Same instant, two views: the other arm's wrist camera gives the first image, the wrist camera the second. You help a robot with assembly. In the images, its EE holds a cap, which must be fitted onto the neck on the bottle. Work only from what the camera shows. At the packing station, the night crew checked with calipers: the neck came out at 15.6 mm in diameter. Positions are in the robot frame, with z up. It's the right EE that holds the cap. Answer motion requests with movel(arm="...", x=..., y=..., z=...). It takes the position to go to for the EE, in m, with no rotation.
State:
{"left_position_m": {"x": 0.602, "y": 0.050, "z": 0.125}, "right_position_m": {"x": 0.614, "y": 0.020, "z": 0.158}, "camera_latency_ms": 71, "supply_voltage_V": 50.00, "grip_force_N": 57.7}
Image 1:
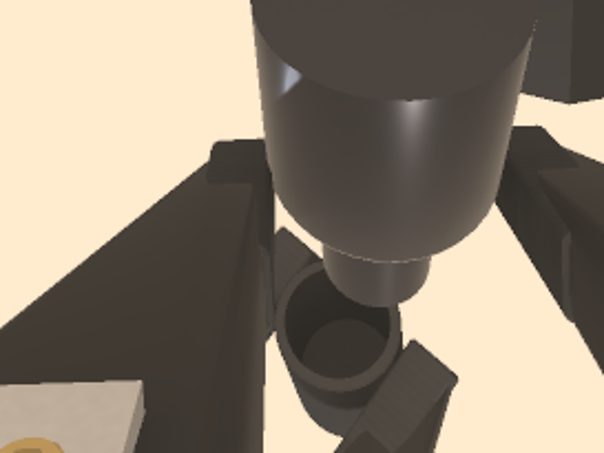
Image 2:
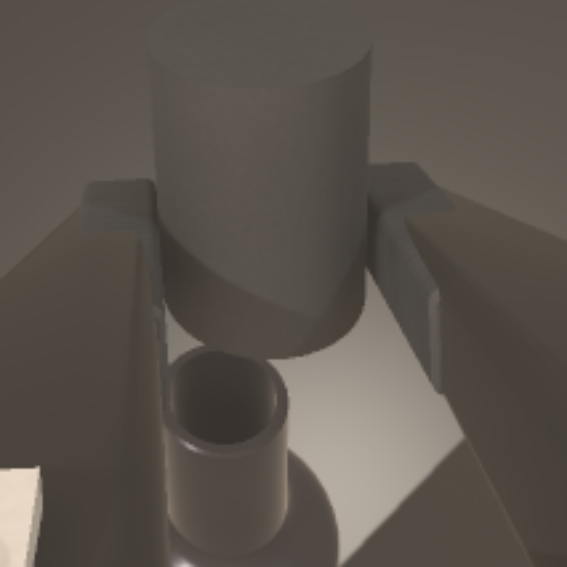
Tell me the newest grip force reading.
57.7 N

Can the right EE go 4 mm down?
movel(arm="right", x=0.614, y=0.020, z=0.154)
